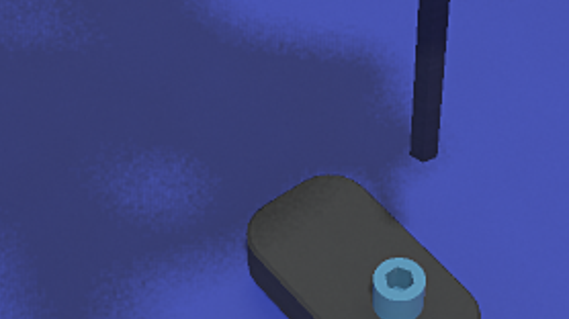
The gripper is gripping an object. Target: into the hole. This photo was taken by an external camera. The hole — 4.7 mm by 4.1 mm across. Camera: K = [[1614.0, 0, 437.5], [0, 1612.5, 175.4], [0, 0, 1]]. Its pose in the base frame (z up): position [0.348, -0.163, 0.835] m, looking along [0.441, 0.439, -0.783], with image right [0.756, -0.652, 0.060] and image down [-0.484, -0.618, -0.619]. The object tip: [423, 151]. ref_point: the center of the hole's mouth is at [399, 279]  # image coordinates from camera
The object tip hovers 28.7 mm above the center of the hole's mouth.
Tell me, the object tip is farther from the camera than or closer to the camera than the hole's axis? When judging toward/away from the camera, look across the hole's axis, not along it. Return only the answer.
farther
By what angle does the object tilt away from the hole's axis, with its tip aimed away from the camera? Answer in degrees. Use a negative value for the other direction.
1.9
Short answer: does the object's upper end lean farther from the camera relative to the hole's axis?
no
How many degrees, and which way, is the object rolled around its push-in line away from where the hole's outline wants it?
14.6° clockwise.
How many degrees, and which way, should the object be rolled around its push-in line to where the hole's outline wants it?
14.6° counterclockwise.
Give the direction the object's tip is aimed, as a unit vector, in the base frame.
[0.03, 0.02, -1.00]
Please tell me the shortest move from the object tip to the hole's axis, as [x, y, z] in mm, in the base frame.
[-3.0, -0.1, 0.0]
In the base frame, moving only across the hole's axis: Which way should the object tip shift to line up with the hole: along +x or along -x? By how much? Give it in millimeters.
3.0 mm -x
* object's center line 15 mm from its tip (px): [428, 82]
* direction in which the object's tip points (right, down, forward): [-0.05, 0.59, 0.80]
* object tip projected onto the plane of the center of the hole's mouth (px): [414, 268]
